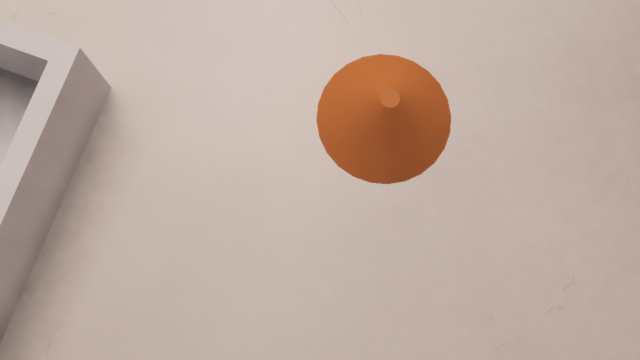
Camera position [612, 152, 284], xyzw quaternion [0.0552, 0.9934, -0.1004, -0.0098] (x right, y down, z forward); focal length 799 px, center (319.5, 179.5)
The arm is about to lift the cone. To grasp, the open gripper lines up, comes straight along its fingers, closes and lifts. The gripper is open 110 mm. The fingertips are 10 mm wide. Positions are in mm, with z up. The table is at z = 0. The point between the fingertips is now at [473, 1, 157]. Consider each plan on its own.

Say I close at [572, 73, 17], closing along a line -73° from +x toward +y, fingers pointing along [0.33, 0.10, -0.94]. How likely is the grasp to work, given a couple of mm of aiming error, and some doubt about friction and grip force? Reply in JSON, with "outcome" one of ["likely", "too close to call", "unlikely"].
{"outcome": "unlikely"}

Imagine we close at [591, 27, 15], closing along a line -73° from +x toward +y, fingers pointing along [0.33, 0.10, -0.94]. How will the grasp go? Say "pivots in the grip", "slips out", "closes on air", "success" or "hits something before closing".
hits something before closing
